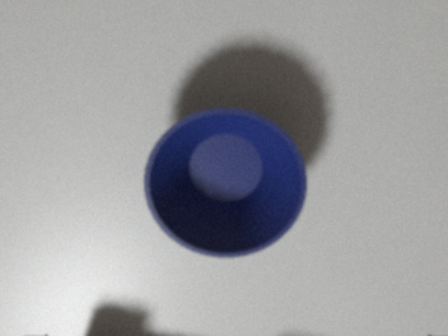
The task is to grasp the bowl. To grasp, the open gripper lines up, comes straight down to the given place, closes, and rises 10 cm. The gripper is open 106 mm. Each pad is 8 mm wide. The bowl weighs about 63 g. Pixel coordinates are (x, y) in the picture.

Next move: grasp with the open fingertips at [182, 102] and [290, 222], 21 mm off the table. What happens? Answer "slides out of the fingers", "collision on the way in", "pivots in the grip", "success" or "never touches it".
success
